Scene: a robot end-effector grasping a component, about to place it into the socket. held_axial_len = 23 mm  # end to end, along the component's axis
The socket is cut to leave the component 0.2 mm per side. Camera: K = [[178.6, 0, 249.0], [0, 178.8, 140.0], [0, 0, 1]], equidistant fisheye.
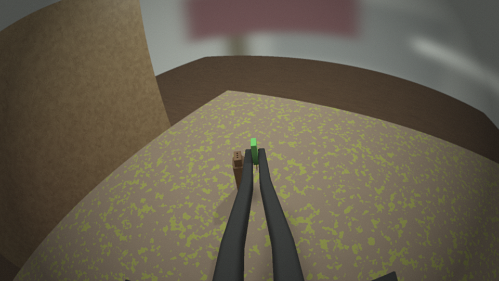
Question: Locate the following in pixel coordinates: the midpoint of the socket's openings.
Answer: [237, 155]
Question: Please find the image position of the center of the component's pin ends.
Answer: [257, 167]
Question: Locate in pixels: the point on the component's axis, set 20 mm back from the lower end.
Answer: [253, 145]
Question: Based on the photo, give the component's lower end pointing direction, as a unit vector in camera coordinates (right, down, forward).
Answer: [0.13, 0.82, 0.56]
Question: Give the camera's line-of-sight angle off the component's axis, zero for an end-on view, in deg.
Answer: 47°
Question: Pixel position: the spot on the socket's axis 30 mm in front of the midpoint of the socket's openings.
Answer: [232, 123]
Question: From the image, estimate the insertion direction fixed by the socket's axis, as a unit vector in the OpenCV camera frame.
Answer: [0.08, 0.80, 0.59]
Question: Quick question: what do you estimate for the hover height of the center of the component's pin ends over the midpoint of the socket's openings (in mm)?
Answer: 3.9 mm
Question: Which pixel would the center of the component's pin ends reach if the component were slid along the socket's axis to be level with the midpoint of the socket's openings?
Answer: [257, 171]
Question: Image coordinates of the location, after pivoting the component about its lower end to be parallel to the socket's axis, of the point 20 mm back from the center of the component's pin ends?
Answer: [255, 145]
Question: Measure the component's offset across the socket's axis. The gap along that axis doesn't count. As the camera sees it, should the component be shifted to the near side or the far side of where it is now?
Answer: the far side
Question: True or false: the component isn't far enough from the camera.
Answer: True
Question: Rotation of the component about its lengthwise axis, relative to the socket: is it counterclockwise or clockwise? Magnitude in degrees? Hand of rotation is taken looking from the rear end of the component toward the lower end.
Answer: Hard to tell from this view: probably between 40° clockwise and 10° counterclockwise. A closer look or another angle would help.
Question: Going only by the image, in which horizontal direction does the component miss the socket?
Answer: Rightward
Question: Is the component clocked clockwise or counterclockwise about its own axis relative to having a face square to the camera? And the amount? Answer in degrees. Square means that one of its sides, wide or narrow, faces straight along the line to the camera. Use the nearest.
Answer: Can't tell exactly from this view: somewhere between 31° clockwise and 19° counterclockwise. I'd look again from closer, or from another side.
